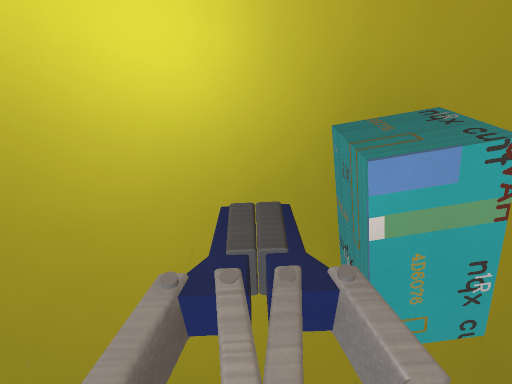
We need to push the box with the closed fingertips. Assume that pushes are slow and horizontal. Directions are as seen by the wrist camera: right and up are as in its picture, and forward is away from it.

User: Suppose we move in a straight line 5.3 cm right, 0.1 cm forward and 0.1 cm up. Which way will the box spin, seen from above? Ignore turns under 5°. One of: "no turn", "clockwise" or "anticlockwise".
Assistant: no turn
